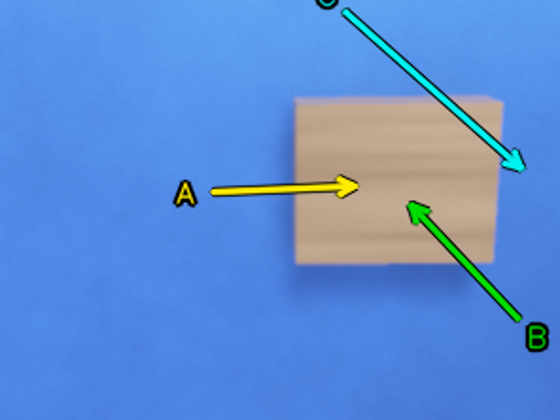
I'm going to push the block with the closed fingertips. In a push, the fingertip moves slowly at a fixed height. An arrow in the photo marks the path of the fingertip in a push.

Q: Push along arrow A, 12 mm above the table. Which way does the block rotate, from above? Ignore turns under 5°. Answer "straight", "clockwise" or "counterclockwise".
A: straight
